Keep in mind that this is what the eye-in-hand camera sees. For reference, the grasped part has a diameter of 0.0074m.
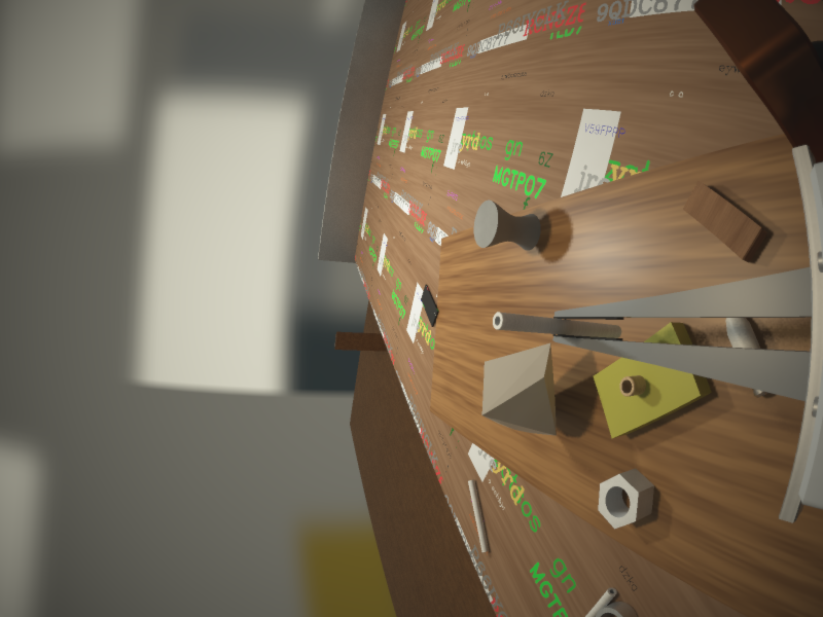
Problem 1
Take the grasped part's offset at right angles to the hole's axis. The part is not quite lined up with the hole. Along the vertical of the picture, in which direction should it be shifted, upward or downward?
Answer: Downward
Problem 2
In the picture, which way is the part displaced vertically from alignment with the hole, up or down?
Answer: Up
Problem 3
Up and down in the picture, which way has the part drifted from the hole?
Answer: Up
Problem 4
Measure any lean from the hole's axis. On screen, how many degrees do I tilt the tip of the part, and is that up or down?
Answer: 2°, up
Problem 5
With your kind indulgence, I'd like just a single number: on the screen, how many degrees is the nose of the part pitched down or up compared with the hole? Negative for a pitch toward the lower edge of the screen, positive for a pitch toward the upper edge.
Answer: -2°
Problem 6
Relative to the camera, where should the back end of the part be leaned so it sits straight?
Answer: Away from the camera
